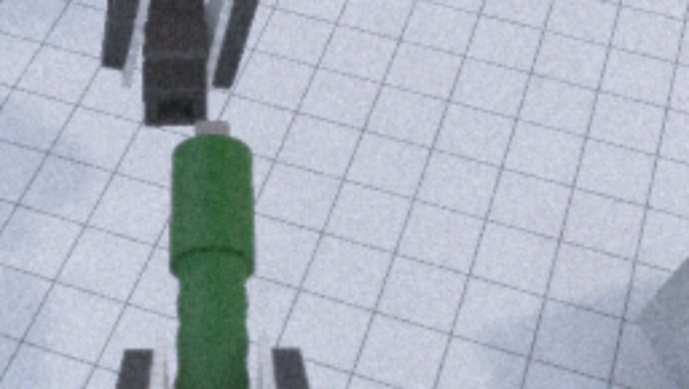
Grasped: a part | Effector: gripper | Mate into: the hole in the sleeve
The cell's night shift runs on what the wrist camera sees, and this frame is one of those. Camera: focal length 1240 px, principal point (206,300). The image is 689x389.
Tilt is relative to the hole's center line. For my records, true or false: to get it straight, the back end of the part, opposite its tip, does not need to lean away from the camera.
True
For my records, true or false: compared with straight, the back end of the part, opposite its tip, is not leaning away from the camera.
False
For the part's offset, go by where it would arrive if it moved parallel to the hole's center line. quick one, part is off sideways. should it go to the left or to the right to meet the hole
to the left
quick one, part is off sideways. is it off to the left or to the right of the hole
to the right
